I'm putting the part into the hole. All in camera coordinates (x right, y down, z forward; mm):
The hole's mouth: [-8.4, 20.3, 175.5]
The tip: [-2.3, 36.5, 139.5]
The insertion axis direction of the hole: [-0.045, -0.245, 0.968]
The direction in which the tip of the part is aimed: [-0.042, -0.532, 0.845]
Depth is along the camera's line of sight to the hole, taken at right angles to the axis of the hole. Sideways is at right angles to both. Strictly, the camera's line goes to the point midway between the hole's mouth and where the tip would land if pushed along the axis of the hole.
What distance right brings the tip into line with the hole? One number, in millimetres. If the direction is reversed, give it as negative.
-4

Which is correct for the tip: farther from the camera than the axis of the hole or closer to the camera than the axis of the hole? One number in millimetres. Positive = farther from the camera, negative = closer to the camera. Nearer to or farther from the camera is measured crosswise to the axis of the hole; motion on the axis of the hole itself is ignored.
+7

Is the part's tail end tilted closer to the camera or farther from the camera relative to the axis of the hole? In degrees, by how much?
farther, 18°
